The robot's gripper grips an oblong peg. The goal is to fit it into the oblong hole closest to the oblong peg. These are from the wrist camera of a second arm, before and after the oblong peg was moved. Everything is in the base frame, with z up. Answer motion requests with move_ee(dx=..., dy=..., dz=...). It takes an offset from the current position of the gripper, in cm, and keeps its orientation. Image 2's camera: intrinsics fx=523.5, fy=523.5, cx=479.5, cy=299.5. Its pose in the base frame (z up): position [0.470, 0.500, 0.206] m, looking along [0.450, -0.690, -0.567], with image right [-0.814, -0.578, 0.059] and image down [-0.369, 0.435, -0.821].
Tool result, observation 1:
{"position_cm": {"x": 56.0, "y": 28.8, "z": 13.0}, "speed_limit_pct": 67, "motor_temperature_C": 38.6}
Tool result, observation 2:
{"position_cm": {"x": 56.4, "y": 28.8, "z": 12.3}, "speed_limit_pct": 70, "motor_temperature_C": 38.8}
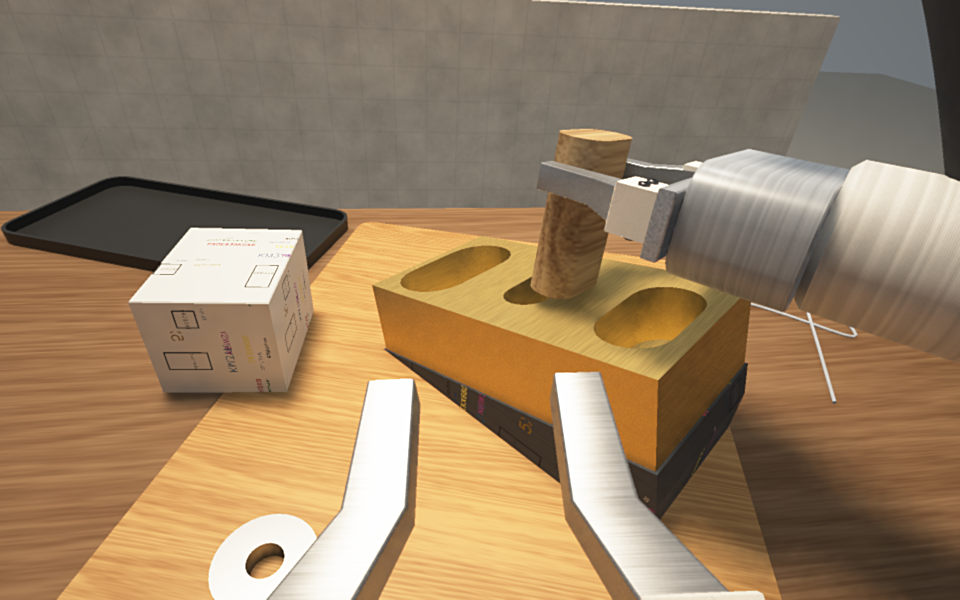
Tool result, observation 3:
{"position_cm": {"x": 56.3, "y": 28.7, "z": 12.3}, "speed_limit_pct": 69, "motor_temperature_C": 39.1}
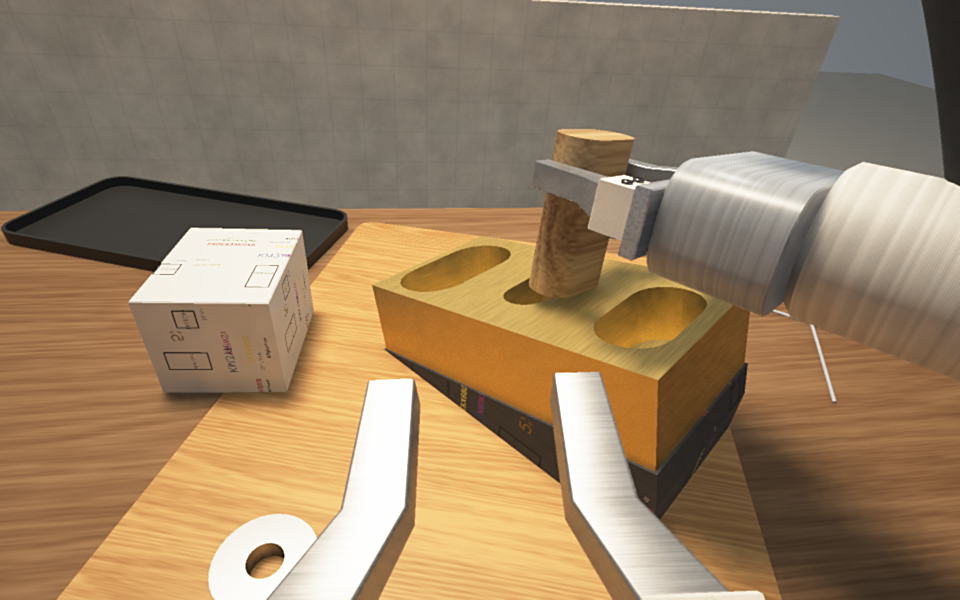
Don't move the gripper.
move_ee(dx=0.0, dy=0.0, dz=0.0)
